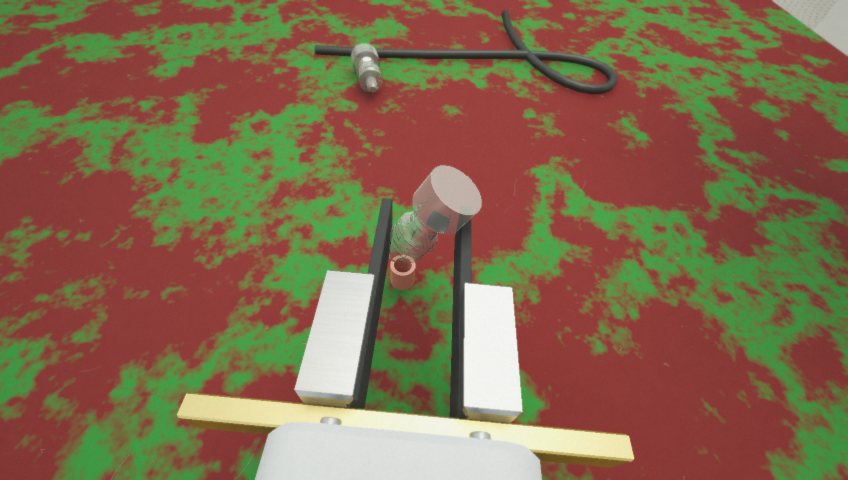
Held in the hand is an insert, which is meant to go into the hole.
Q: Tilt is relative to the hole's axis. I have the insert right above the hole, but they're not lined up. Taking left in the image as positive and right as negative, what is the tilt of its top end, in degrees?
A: -27°
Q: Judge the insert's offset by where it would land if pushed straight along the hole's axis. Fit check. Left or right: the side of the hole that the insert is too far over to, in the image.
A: Left
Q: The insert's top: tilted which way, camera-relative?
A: Toward the camera.
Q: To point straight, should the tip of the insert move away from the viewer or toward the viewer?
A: toward
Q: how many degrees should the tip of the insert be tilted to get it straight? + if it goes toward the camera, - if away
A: +2°
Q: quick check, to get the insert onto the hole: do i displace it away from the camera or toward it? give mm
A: away from the camera, 4.7 mm
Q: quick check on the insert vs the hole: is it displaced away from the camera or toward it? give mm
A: toward the camera, 4.7 mm
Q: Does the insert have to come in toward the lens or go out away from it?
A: out
